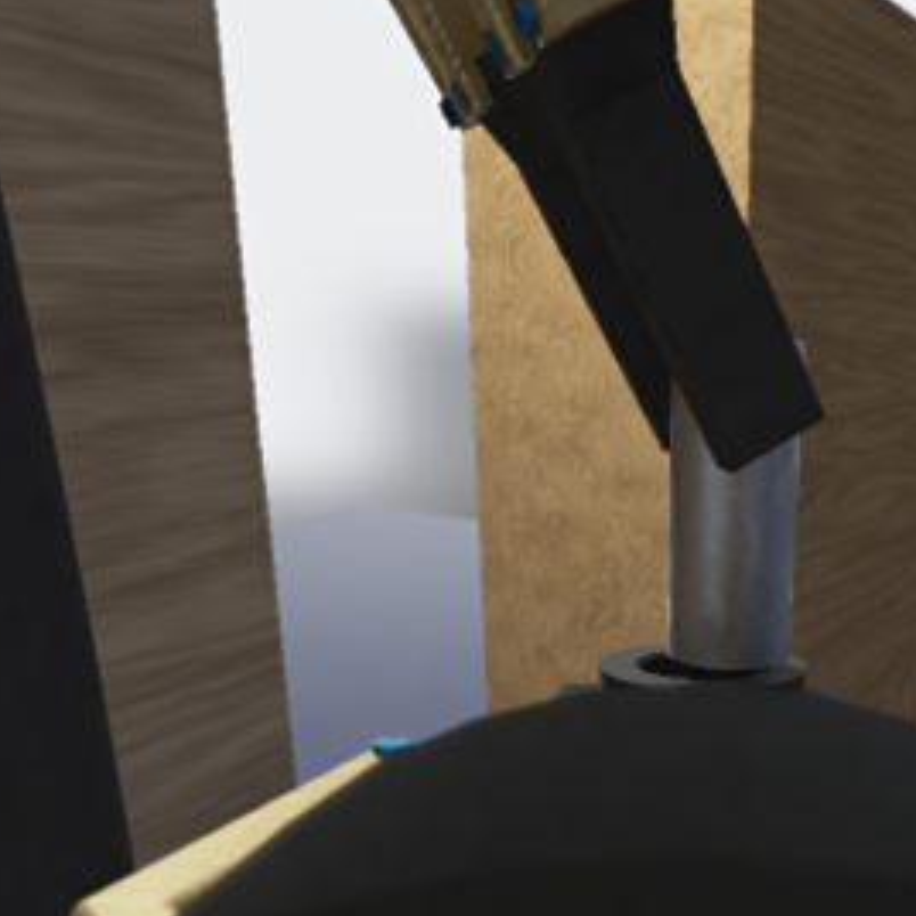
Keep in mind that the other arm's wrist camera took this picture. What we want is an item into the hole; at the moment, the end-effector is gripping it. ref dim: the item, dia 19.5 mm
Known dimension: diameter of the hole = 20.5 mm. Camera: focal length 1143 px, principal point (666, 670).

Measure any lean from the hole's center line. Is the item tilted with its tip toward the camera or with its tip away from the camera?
It's tilted 2.8° with its tip away from the camera.
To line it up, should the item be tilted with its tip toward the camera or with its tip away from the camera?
Tilt it 2.8° with its tip toward the camera.
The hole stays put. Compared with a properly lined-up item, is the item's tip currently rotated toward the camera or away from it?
The tip is rotated 2.8° away from the camera.
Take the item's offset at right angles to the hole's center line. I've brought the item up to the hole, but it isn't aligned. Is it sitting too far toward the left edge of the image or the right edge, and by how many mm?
The right edge, 4 mm
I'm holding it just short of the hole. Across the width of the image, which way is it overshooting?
To the right.
